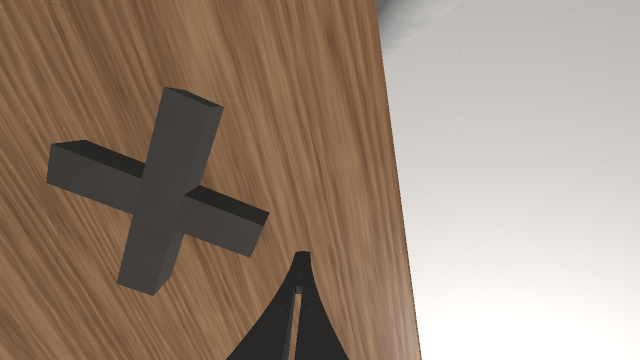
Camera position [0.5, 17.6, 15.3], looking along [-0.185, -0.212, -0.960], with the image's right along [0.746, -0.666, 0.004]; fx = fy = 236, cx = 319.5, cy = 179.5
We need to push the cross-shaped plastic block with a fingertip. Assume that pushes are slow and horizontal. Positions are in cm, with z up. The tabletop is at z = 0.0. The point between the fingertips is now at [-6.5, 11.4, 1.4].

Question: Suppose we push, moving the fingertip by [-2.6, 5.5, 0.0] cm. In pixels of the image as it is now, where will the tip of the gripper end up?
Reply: [215, 222]

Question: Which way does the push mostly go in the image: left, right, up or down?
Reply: left

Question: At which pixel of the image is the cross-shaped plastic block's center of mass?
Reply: [168, 199]

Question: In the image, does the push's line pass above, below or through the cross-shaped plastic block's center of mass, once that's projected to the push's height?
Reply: Through it

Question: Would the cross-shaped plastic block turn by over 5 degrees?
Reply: No
